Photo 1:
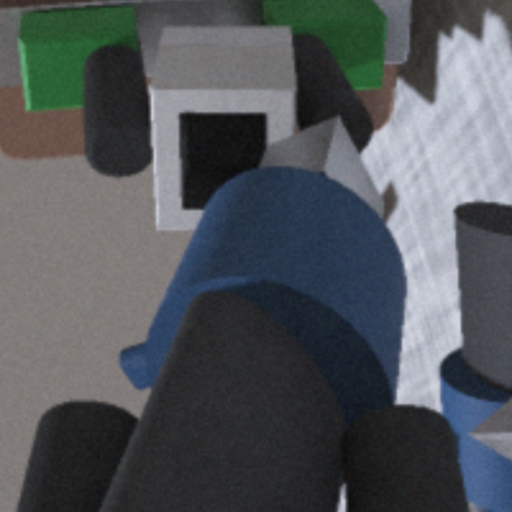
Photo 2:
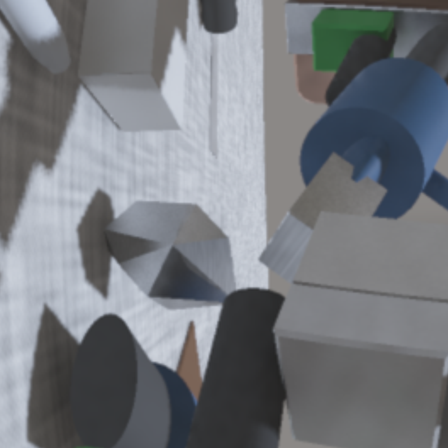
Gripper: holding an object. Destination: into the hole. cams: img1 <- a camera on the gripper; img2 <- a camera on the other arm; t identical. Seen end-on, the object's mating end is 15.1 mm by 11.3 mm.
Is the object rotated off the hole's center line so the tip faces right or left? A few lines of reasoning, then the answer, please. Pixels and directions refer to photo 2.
Tip at (300, 257)
50 mm back along its center line: (399, 111)
If it were straight, that would be at (359, 113)
The difference has a component of 38.5 px right
At about 4.48 px/mm, that's 38.5 / 4.48 = 8.6 mm
Its rear end leans asin(8.6 / 50) = 10° that way, so its tip points left
Answer: left
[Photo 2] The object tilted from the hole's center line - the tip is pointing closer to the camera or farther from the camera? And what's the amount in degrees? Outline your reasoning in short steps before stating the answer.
Tip at (300, 257)
50 mm back along its center line: (399, 111)
If it were straight, that would be at (359, 113)
The difference has a component of 15.6 px closer to the camera
At about 3.89 px/mm, that's 15.6 / 3.89 = 4.0 mm
Its rear end leans asin(4.0 / 50) = 5° that way, so its tip points farther from the camera
Answer: 5 degrees farther
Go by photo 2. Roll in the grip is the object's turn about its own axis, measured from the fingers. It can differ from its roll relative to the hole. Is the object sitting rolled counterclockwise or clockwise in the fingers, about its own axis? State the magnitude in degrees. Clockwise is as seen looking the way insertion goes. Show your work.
Across its tip, its midline runs from (272, 238) to (327, 276)
Square in the fingers, that would run from (270, 249) to (330, 266)
So it's rolled about 30° counterclockwise
Answer: 30 degrees counterclockwise
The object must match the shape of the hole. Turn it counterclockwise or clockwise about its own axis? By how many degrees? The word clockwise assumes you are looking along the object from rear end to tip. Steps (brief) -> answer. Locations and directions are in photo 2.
Across its tip, its midline runs from (272, 238) to (327, 276)
Matched to the hole, that would run from (270, 249) to (330, 265)
So it's rolled about 30° counterclockwise
Answer: 30 degrees clockwise
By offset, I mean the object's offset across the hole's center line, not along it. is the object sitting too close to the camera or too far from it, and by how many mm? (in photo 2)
too far from the camera, 3.7 mm
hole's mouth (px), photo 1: (223, 162)
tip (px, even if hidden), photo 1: (327, 172)
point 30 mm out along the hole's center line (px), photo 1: (216, 287)
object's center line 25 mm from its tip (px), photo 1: (302, 267)
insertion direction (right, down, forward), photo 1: [0.03, -0.53, 0.85]
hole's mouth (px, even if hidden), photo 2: (390, 279)
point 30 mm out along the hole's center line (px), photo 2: (413, 173)
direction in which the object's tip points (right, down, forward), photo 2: [-0.38, 0.53, -0.76]
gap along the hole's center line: 2.4 mm
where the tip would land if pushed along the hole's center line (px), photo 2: (296, 267)
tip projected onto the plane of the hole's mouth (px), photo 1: (326, 163)
